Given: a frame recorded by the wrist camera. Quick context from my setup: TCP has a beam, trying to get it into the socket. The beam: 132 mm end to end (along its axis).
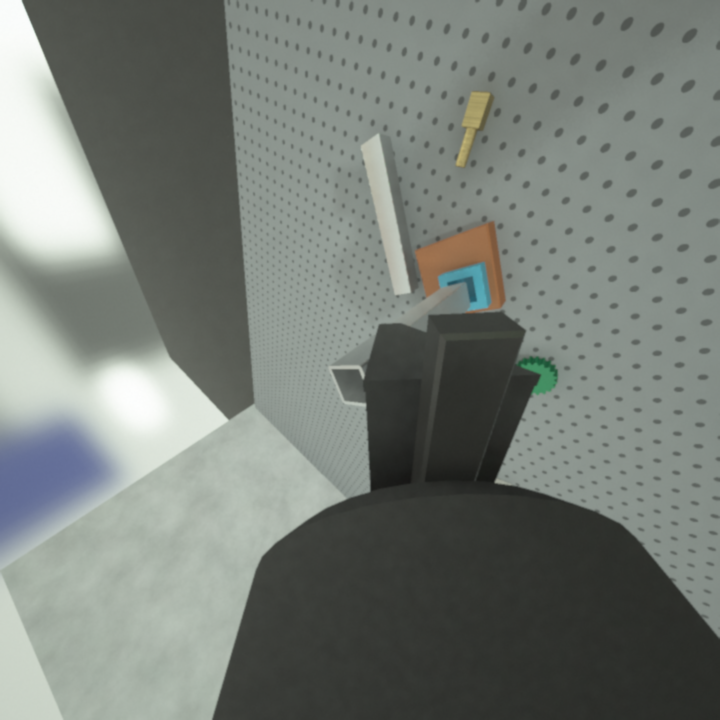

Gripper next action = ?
It's lined up and straight, so slide it straight in.
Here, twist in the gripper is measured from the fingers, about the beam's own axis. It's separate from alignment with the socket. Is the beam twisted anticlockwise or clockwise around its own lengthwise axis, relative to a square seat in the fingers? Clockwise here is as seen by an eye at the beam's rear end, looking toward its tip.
anticlockwise
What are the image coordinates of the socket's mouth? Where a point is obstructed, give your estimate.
(461,291)
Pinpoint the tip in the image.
(455,297)
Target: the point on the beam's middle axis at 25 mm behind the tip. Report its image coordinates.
(443,307)
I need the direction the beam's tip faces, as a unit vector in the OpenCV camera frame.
[0.60, -0.46, 0.66]
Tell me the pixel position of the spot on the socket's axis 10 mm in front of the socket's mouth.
(457,295)
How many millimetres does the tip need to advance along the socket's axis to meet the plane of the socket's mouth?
16.8 mm
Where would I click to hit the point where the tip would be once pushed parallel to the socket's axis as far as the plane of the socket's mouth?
(462,291)
